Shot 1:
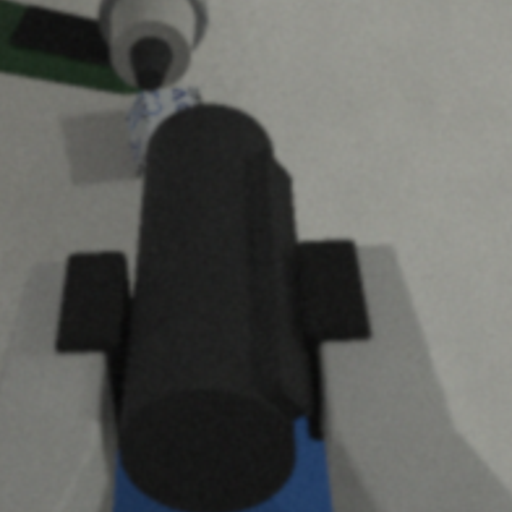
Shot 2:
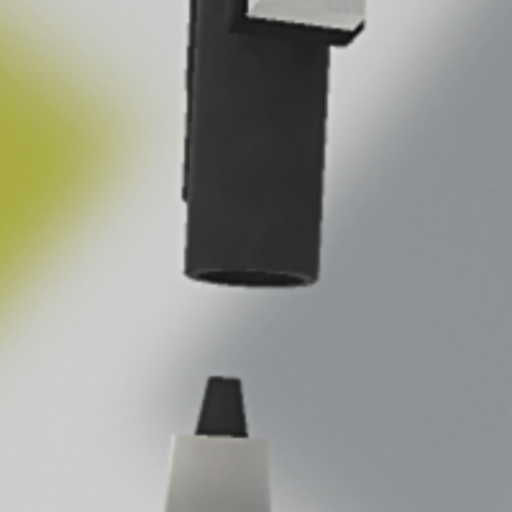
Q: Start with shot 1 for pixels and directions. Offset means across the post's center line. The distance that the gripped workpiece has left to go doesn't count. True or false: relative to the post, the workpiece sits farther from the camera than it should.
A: True
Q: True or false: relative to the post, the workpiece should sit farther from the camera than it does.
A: False
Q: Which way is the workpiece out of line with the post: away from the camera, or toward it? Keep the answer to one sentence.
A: It is out of line away from the camera.
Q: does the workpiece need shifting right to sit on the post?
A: no
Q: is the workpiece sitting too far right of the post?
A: yes
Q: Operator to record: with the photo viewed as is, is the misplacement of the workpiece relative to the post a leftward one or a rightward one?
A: Rightward
